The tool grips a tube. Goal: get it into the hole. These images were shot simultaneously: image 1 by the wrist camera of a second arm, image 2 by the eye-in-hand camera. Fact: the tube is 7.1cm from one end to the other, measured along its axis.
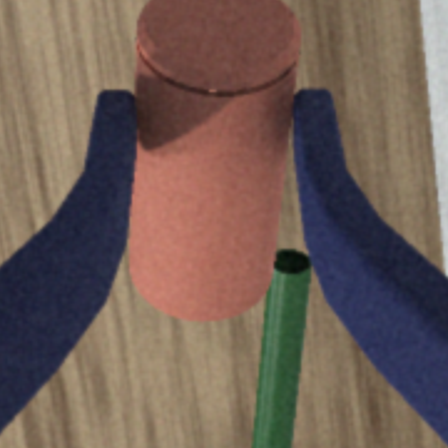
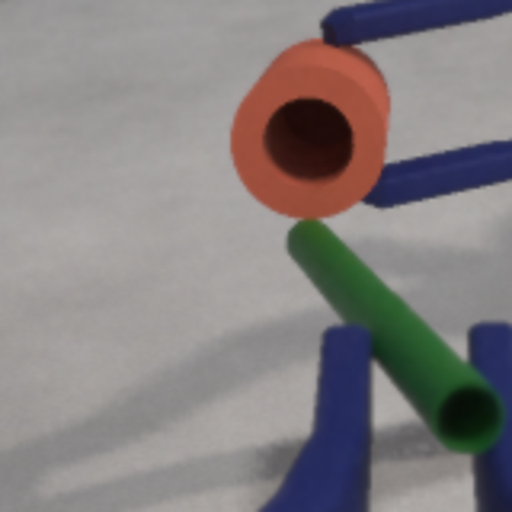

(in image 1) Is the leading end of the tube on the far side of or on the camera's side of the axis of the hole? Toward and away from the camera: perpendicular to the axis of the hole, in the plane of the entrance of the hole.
far side
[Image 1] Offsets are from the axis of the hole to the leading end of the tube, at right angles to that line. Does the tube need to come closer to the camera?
Yes.
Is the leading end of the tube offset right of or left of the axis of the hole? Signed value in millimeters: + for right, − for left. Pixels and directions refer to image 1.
9.5
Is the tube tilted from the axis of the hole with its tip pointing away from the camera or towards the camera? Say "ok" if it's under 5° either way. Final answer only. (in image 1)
away
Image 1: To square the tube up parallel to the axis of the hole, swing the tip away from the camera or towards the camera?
towards
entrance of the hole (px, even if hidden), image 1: (201, 264)
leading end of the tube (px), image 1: (290, 261)
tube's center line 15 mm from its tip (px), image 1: (279, 369)
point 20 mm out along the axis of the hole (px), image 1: (192, 381)
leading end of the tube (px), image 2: (309, 242)
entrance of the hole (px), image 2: (308, 142)
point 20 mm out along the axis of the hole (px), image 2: (296, 173)
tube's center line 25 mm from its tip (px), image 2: (349, 286)
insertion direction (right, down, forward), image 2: [-0.02, -0.20, 0.98]
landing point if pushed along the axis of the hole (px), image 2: (309, 240)
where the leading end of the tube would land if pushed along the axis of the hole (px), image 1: (291, 257)
